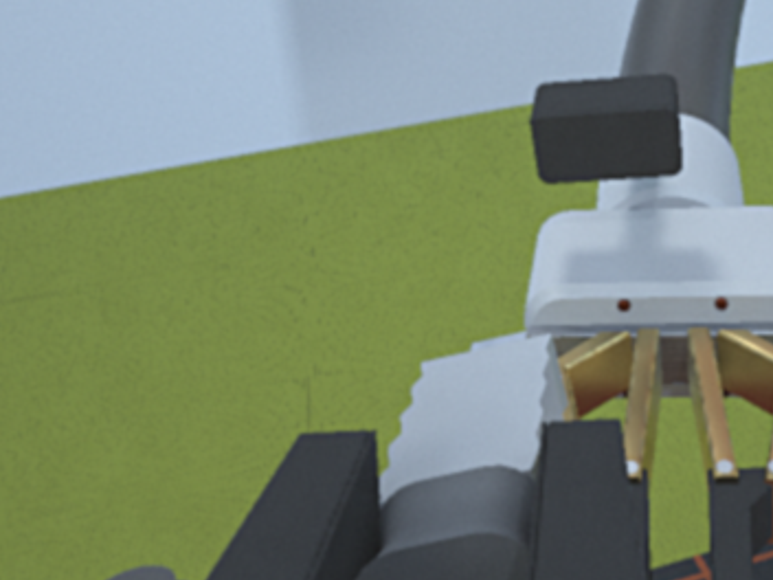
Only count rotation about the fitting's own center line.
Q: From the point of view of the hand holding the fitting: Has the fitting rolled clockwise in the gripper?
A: No
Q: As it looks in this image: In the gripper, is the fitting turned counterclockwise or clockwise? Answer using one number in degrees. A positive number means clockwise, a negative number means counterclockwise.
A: -10.3
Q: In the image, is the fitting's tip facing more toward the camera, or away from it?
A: Away
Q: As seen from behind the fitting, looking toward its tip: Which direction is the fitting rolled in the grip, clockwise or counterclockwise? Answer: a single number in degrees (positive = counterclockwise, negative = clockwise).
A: +10.3
